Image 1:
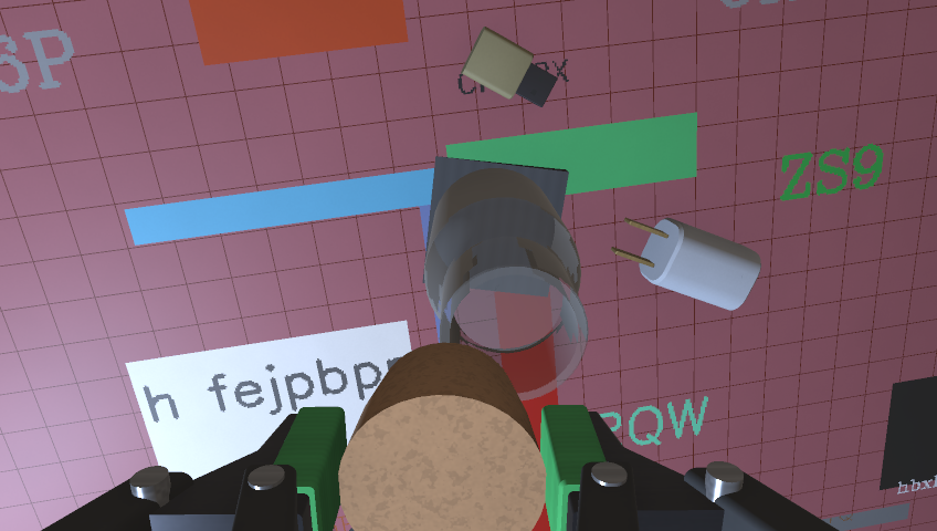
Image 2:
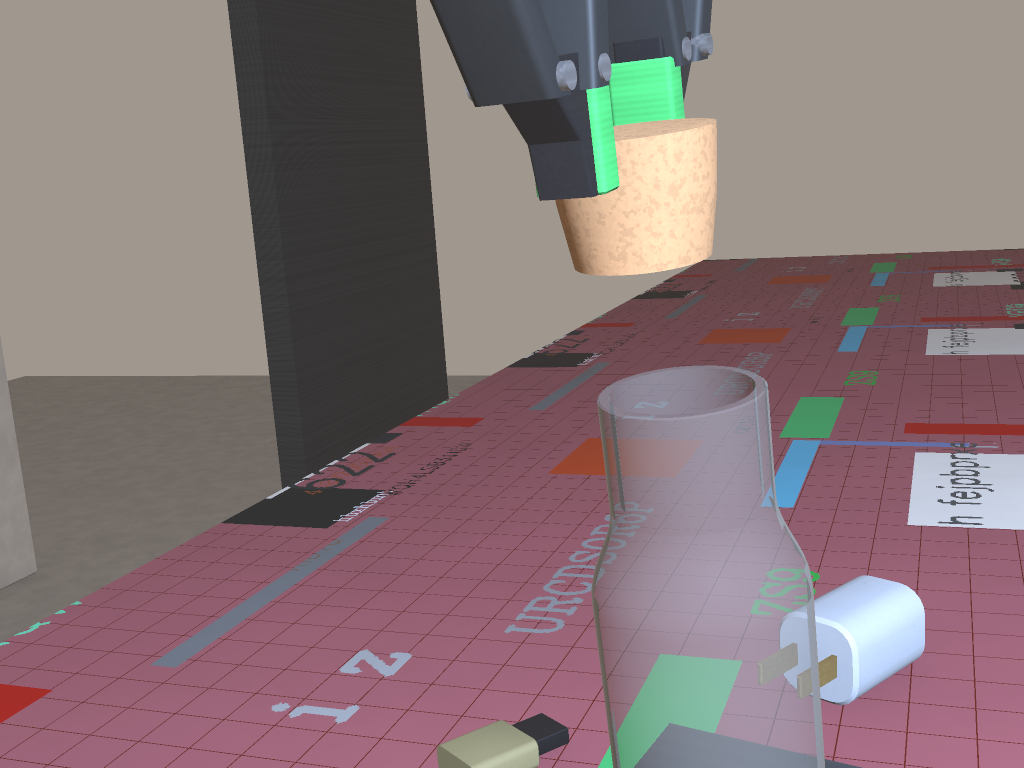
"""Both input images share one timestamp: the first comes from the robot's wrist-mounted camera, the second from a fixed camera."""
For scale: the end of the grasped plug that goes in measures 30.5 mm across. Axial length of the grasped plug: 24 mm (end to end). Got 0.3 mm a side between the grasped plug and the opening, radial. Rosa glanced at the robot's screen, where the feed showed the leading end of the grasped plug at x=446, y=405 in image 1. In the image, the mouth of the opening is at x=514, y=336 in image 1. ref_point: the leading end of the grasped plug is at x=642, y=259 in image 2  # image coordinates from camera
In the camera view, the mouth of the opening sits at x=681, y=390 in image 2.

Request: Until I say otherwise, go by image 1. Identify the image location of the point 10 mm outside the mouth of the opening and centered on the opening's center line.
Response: x=517, y=354
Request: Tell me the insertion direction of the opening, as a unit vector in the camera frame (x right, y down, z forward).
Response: [-0.01, -0.30, 0.95]
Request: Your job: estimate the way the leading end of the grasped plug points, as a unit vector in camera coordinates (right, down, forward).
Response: [-0.01, -0.30, 0.95]
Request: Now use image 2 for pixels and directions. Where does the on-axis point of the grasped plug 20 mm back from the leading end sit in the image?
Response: x=631, y=155
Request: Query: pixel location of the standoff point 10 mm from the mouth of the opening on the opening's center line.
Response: x=676, y=344
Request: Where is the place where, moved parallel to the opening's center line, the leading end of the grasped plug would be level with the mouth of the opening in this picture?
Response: x=658, y=414
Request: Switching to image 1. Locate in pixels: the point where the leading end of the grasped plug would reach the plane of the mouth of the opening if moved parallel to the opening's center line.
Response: x=450, y=337
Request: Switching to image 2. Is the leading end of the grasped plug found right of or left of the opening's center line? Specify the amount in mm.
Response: left, 5.1 mm
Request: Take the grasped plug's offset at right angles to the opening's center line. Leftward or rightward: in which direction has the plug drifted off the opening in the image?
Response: Leftward
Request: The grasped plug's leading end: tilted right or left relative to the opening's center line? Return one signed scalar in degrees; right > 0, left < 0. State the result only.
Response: 0
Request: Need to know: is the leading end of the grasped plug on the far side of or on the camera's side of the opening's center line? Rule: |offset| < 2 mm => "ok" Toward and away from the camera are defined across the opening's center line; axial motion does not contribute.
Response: camera's side
